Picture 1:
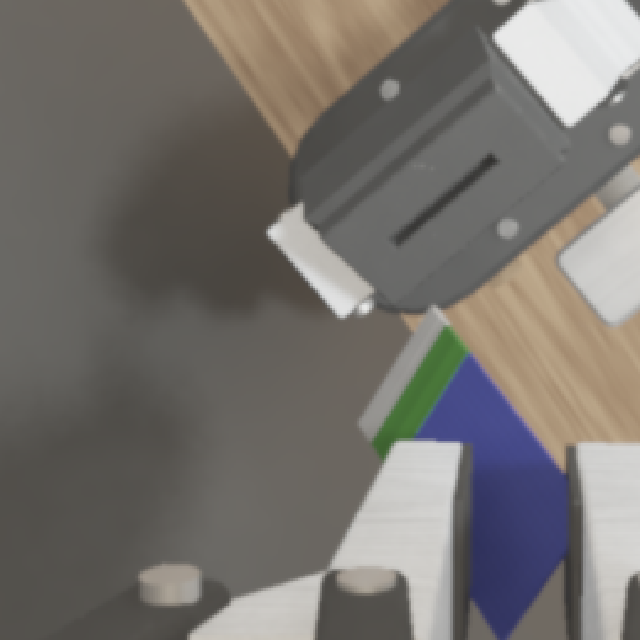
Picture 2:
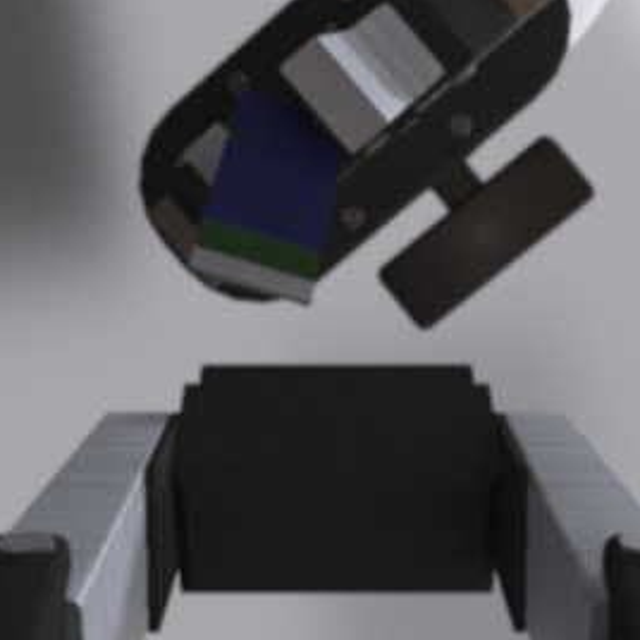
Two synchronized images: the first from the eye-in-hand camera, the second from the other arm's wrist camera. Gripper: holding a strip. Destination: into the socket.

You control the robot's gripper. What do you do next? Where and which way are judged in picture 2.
Swing the strip's rear end 8 degrees to the left and 20 degrees further from the camera, pivoting on its tip. Turn it 18 degrees clockwise, as seen from its rear end. Shift the strip 13 mm to the right. Then slide it straight in.
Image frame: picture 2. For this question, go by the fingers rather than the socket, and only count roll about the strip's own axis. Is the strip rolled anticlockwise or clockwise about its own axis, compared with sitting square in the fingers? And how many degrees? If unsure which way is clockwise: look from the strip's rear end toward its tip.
clockwise, 36 degrees
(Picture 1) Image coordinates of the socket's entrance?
(443, 201)
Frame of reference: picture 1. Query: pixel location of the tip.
(397, 366)
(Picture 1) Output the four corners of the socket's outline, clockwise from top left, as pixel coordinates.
(388, 240), (490, 154), (498, 162), (396, 248)
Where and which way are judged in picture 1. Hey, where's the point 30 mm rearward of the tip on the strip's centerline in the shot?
(508, 524)
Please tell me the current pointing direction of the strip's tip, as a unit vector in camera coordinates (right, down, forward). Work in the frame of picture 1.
[-0.48, -0.53, 0.70]
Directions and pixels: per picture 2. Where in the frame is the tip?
(249, 287)
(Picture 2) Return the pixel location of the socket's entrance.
(336, 413)
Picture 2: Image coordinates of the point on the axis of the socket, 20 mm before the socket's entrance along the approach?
(336, 326)
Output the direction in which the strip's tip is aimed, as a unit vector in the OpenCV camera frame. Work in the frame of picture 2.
[-0.15, 0.76, -0.64]
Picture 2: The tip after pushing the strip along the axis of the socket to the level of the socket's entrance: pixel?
(236, 409)
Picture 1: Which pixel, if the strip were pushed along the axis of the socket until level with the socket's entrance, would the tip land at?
(380, 260)
